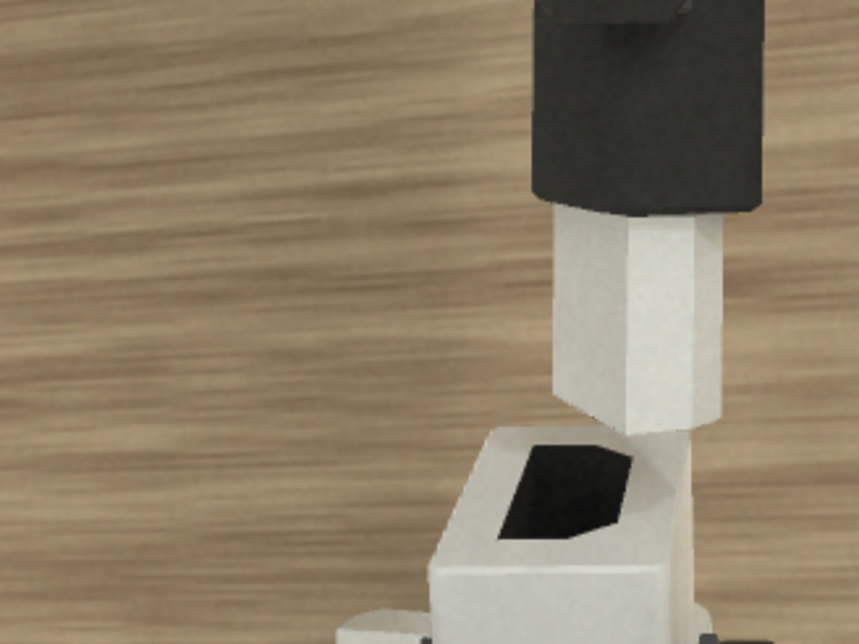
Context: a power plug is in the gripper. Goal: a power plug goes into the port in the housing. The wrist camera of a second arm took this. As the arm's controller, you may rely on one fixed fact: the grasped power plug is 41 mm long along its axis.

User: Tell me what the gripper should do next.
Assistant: Swing the power plug's rear end 3° to the left and 11° nearer to the camera, pivoting on its leading end. Turn it 27° clockwise, as seen from its rear end. Move the power plug 6 mm to the left and 5 mm further from the camera. Then push it straight in.
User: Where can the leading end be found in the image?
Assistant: x=639, y=411
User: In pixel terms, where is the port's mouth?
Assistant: x=571, y=489
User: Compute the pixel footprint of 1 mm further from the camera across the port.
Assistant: 5.2
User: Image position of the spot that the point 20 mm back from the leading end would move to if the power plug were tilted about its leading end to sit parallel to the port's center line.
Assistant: x=631, y=174
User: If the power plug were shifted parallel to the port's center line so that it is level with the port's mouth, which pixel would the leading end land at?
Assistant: x=642, y=509
